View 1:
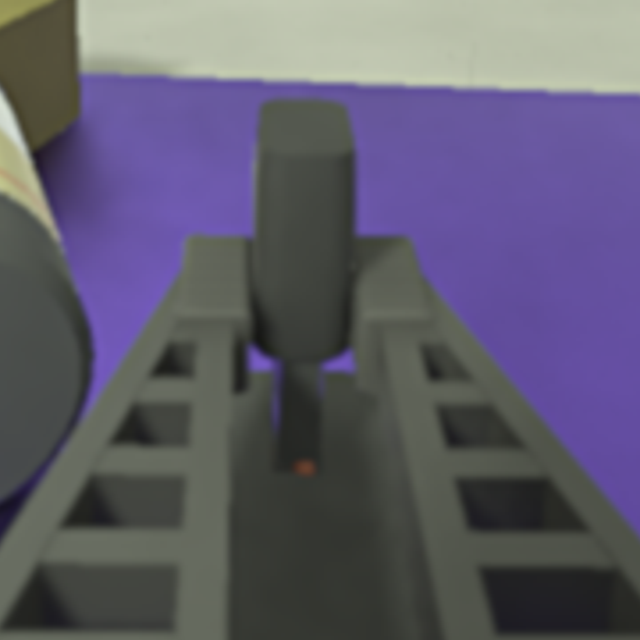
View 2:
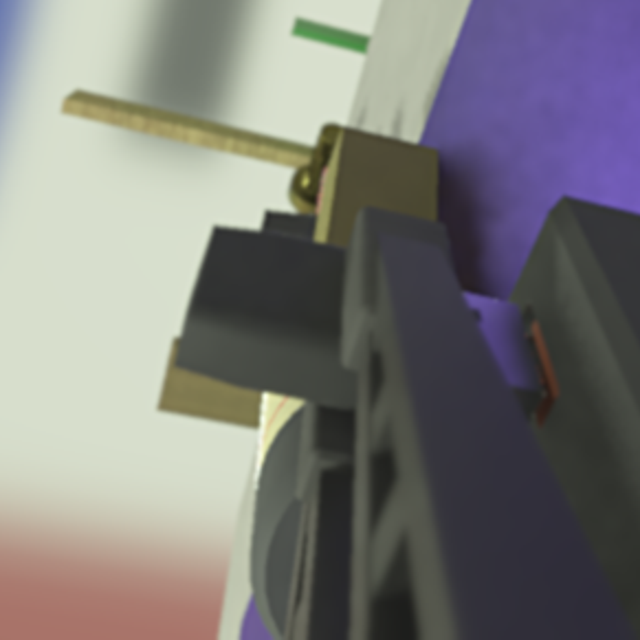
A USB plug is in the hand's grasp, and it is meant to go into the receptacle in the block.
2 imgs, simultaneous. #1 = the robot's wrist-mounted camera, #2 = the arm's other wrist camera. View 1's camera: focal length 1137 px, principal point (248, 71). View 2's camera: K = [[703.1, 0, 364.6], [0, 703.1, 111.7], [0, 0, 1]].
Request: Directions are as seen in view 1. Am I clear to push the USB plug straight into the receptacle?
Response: Yes. It's lined up and straight, so push it straight in.
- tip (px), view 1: (294, 424)
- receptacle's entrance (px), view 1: (296, 432)
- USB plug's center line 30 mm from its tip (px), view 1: (304, 152)
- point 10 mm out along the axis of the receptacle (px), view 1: (298, 347)
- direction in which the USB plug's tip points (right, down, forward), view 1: [-0.02, 0.94, 0.34]
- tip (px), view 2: (523, 361)
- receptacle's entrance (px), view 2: (534, 361)
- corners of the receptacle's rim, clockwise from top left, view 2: (529, 300), (560, 392), (539, 431), (512, 335)
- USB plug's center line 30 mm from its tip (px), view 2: (224, 297)
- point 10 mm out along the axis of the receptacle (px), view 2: (438, 340)
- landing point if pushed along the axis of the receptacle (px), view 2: (533, 363)
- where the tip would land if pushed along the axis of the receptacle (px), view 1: (294, 432)
